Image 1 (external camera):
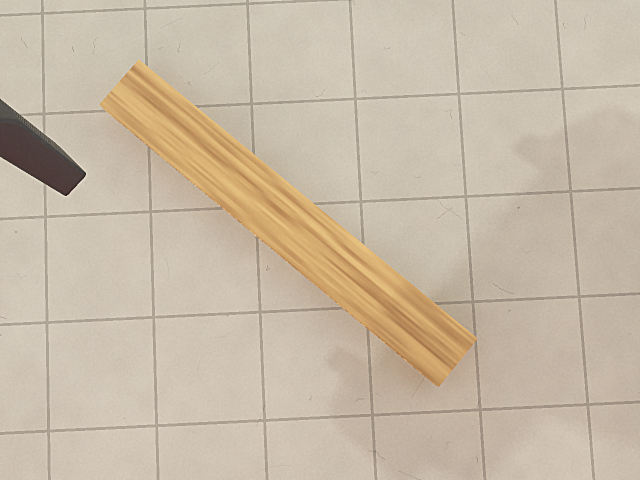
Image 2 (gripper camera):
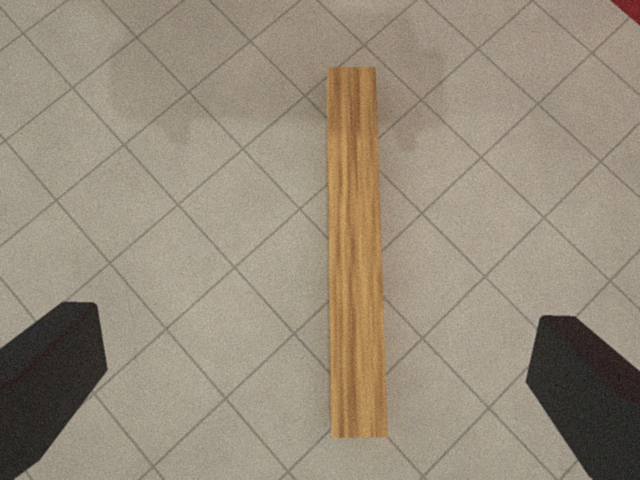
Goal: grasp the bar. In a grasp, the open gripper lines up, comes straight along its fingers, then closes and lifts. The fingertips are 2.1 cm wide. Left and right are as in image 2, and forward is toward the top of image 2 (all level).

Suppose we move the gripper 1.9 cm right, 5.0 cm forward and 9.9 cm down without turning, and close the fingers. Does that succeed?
No
